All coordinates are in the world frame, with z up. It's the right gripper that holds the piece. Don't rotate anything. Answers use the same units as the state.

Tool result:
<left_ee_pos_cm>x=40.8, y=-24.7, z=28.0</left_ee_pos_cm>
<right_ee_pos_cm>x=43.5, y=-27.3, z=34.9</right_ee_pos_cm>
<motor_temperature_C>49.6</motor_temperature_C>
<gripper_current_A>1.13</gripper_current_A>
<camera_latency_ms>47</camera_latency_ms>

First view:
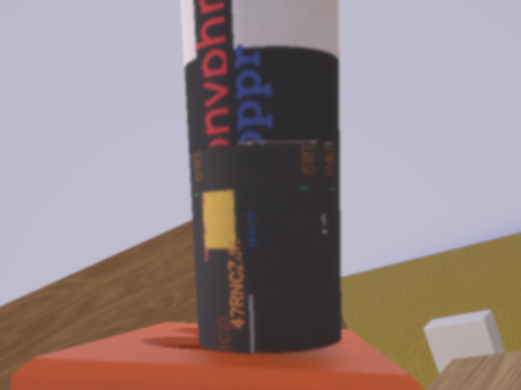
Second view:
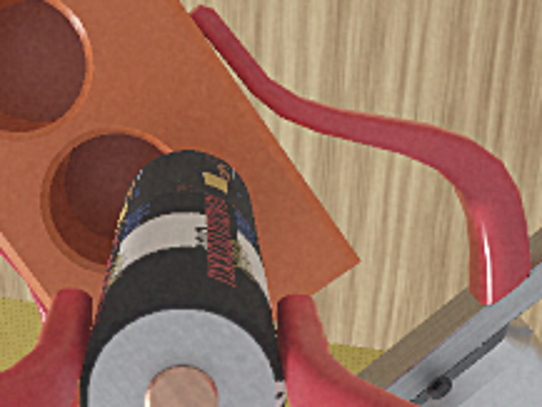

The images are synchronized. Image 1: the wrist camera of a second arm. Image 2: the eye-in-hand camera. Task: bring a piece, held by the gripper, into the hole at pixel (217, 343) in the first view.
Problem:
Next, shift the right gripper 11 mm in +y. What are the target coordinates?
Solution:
x=43.5, y=-26.2, z=34.9
